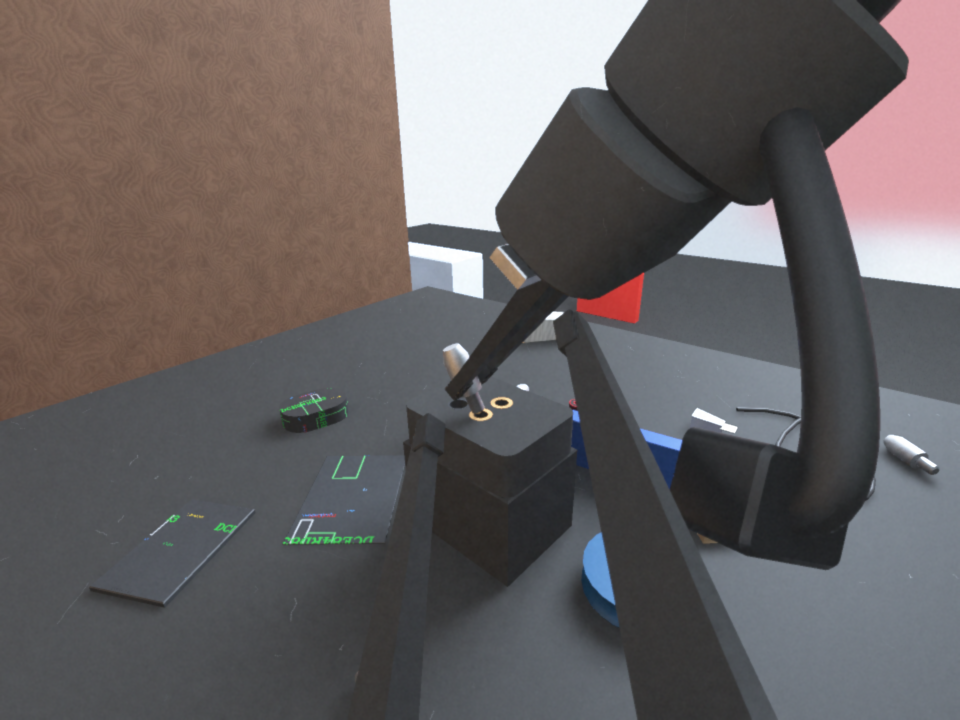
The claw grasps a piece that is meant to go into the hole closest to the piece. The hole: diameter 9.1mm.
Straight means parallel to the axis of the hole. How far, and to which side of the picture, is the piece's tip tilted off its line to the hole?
21° to the right
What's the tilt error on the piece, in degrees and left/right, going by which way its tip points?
21° right
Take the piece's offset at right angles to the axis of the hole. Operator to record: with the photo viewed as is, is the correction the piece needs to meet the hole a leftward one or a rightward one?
Rightward
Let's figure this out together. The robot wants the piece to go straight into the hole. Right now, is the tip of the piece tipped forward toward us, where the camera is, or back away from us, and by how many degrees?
Forward toward us, 7 degrees.
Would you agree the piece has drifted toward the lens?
Yes
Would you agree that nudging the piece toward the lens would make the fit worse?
Yes
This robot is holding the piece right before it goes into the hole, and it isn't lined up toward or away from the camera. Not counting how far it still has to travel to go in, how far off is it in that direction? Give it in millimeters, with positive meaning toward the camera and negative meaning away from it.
+2 mm
